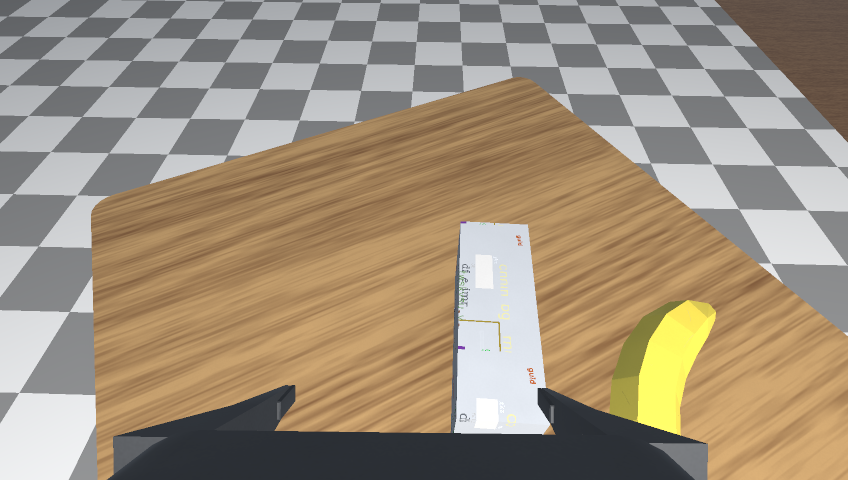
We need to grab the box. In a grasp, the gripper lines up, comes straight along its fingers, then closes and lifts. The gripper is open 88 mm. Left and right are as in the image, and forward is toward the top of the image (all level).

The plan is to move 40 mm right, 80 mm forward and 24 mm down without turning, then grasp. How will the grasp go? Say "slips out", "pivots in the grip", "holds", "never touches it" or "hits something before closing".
never touches it

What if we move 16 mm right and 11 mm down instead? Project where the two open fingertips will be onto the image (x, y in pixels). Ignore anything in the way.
(344, 403) and (573, 406)

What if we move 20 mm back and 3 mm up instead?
(282, 449) and (549, 453)
